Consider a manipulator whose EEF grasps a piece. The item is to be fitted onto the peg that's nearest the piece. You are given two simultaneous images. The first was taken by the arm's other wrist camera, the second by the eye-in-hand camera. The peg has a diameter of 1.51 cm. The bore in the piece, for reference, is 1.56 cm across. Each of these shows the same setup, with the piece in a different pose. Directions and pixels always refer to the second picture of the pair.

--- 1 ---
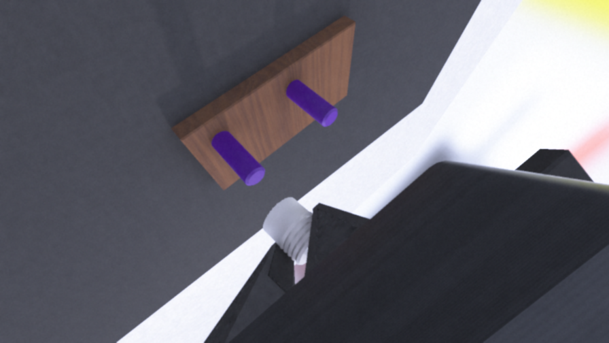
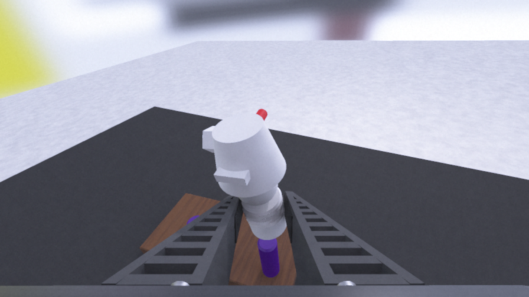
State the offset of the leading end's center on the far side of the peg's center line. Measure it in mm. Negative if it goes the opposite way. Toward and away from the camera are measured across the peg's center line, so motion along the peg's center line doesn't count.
-5.3
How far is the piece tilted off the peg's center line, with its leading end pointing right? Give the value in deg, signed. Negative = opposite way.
6
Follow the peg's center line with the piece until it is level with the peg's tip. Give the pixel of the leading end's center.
(272, 247)
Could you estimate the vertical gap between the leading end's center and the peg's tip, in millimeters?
29.4 mm

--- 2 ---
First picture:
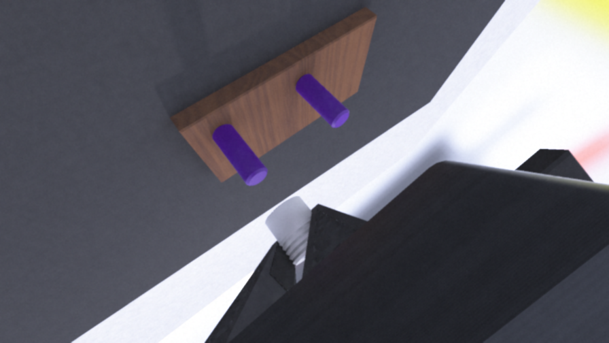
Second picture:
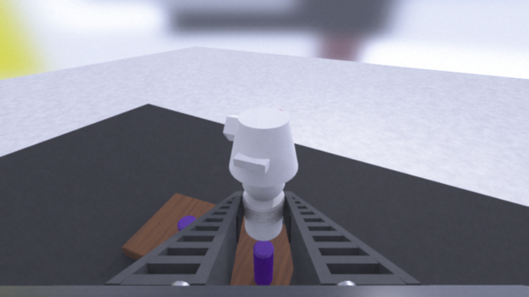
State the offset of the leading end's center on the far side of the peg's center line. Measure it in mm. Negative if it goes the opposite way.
0.0
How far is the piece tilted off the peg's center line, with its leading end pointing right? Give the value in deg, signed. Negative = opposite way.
0
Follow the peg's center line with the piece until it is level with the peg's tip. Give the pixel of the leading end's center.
(263, 247)
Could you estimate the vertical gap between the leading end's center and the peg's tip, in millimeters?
24.7 mm

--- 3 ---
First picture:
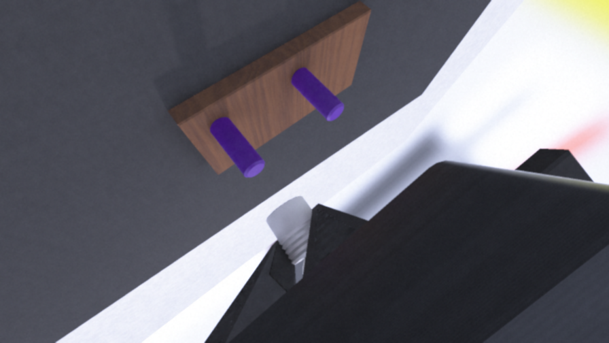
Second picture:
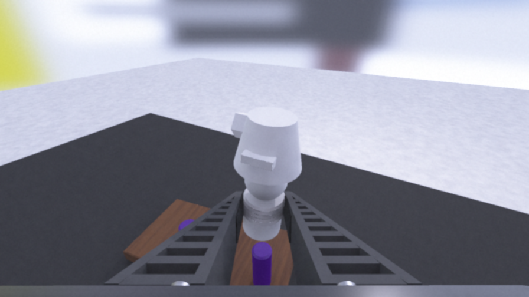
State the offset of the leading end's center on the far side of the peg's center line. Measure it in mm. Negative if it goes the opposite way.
-4.2
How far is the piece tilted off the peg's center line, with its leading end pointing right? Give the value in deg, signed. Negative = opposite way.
-4
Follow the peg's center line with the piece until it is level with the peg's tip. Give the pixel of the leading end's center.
(261, 254)
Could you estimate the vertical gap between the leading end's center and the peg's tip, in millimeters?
30.8 mm

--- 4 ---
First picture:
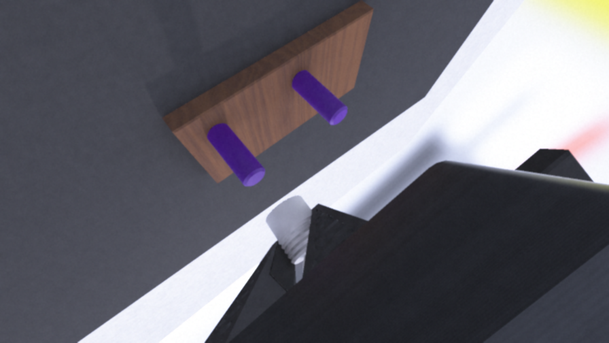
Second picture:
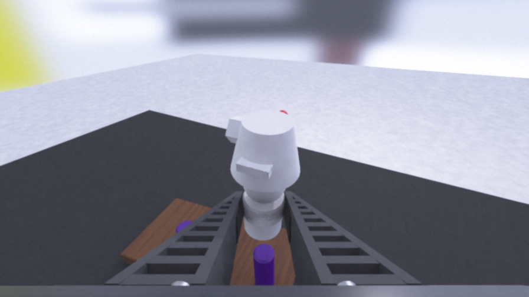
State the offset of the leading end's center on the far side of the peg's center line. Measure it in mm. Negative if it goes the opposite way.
4.9
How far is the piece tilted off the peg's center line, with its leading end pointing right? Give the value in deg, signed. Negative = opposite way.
-3
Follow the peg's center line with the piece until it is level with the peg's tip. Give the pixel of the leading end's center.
(263, 245)
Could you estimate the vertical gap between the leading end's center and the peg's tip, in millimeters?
23.3 mm

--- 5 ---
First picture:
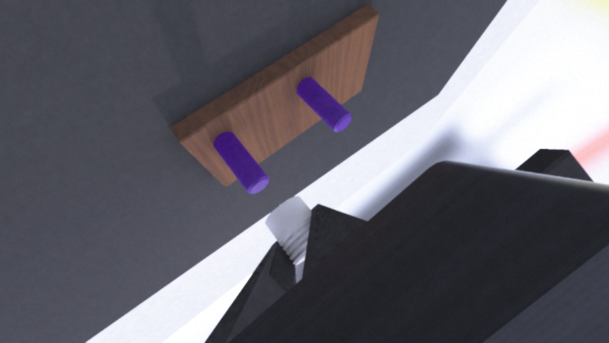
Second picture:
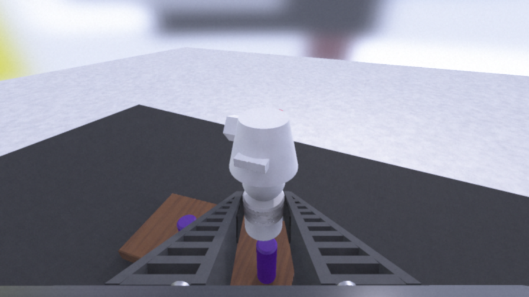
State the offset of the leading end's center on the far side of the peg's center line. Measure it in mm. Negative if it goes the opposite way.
0.1
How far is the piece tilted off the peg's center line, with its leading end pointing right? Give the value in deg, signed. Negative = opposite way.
0
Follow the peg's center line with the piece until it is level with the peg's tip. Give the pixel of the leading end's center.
(263, 243)
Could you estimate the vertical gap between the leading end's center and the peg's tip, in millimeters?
20.1 mm

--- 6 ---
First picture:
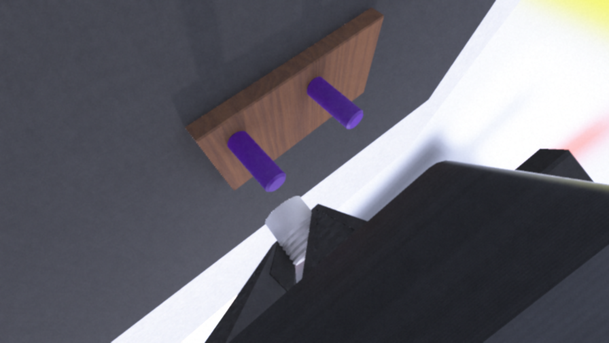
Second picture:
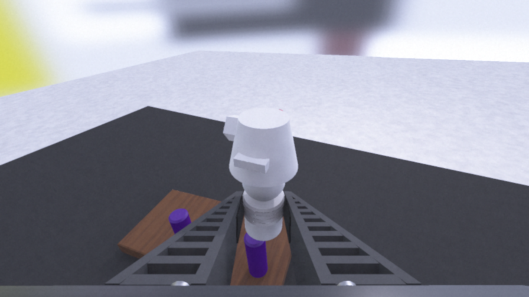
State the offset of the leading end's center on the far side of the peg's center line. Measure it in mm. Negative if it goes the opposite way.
-2.5
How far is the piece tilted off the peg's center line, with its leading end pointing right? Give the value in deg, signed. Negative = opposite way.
-3
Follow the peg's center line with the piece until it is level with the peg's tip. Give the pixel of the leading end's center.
(264, 238)
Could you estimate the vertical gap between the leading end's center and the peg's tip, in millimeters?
14.1 mm
